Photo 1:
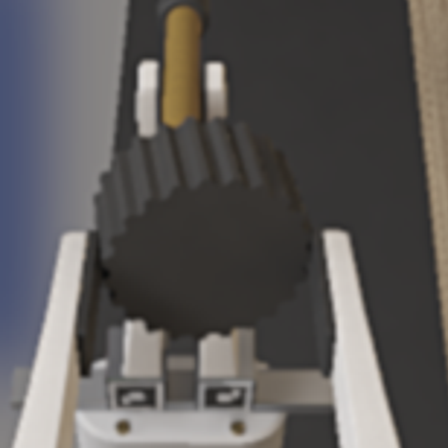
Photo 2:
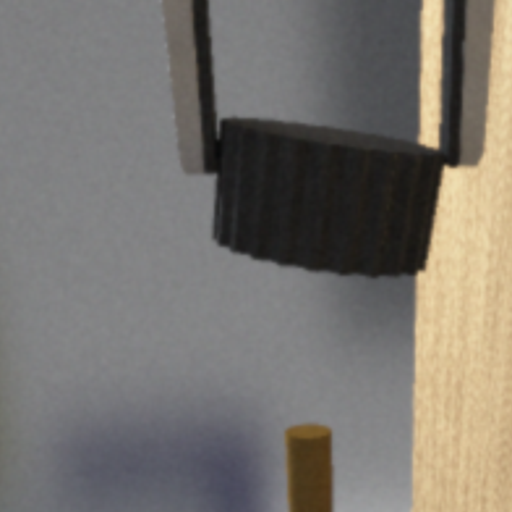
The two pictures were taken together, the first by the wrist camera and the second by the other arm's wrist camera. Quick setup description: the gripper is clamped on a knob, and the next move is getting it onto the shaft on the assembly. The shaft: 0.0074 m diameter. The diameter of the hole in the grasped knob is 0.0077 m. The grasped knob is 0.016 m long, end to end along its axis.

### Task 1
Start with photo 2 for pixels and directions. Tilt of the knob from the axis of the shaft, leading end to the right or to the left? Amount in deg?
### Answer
left, 8.9°
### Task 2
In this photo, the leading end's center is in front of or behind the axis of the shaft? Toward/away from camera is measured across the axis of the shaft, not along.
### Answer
behind
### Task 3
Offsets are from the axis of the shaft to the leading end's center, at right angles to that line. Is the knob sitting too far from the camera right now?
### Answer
Yes
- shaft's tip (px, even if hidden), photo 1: (179,165)
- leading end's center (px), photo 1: (194,201)
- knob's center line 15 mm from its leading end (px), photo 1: (208,260)
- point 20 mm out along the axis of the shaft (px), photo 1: (178,230)
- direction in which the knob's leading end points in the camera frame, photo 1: [-0.16, -0.69, 0.71]
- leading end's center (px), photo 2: (320,251)
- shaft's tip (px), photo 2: (308,431)
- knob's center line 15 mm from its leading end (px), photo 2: (333,143)
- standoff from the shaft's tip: 25.1 mm
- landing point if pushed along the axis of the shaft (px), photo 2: (324,412)
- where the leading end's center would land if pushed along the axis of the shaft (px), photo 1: (195,119)
